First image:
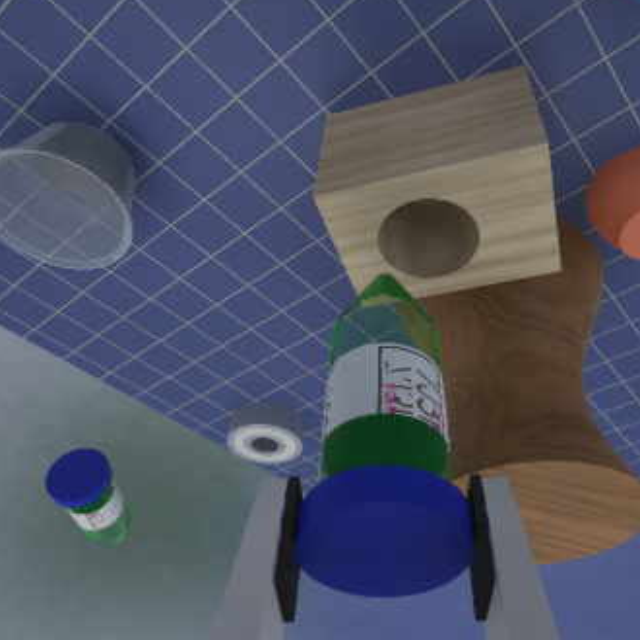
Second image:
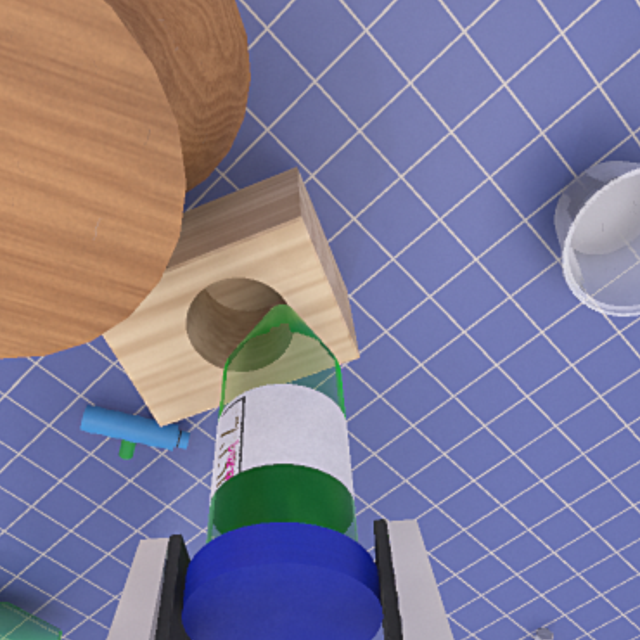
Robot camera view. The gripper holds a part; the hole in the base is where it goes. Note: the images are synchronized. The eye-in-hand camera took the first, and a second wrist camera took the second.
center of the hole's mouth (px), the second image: (239, 326)
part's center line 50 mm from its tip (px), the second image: (282, 456)
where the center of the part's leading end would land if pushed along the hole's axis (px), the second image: (282, 297)
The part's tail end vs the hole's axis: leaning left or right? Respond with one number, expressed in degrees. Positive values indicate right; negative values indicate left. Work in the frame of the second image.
+0.3
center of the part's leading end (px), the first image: (384, 282)
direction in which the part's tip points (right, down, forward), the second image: [-0.01, -0.63, 0.78]
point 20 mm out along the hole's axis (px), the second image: (236, 364)
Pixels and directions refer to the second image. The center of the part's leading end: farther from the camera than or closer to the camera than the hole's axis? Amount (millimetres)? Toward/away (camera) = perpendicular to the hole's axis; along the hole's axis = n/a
closer, 9.9 mm
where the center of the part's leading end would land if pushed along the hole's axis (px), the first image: (385, 259)
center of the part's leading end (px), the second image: (282, 315)
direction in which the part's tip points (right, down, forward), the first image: [-0.01, -0.63, 0.78]
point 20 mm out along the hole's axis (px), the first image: (430, 287)
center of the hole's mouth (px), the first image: (428, 240)
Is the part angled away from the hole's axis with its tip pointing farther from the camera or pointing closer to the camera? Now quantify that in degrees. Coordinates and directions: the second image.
closer, 8.1°
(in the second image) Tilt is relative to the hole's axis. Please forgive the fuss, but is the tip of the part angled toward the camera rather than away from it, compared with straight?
Yes
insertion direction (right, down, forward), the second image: [-0.02, -0.51, 0.86]
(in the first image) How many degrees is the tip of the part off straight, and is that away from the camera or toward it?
8.0°, away from the camera
